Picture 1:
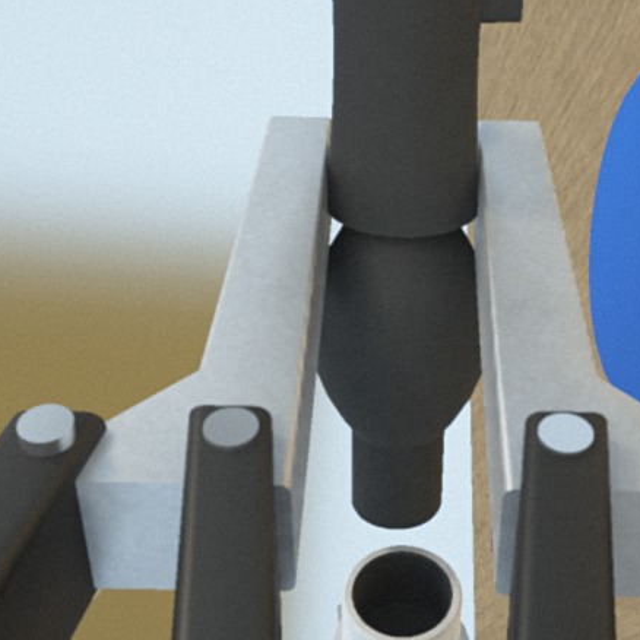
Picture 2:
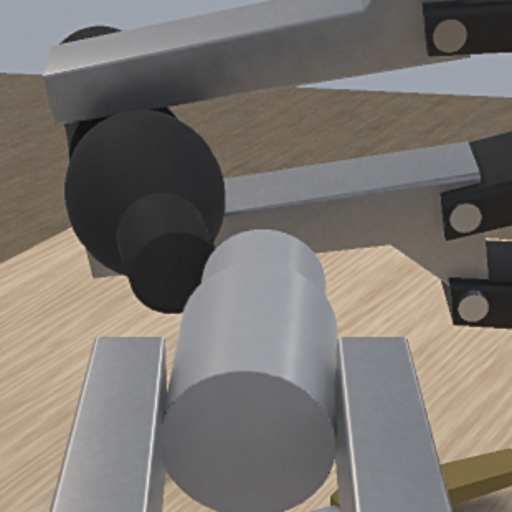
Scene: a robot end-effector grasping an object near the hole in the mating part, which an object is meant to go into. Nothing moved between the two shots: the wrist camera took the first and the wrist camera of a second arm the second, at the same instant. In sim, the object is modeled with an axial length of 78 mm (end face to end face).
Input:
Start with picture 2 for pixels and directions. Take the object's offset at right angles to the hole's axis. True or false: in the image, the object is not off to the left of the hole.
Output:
False

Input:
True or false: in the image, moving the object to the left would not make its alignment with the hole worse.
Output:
False

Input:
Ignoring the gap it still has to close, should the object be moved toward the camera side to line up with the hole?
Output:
Yes

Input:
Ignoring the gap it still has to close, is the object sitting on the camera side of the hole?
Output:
No

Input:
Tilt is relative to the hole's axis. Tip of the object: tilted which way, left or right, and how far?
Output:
15° to the right

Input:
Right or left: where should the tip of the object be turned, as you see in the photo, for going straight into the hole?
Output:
left

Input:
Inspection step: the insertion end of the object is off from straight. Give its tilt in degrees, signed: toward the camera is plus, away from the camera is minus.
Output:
5°
